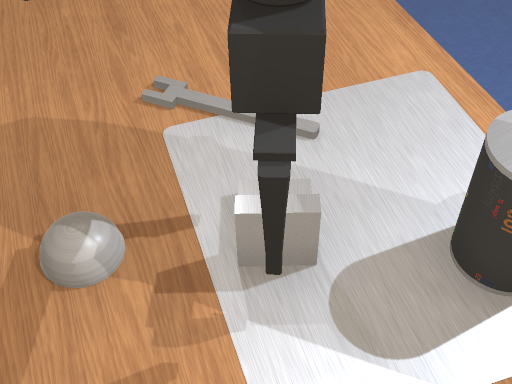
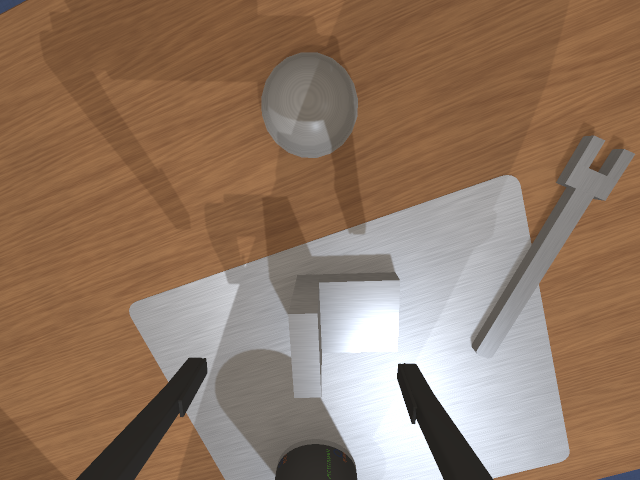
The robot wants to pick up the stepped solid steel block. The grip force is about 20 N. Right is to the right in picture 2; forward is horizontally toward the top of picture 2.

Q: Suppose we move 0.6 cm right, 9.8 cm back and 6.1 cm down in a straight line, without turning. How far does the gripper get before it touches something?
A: All the way
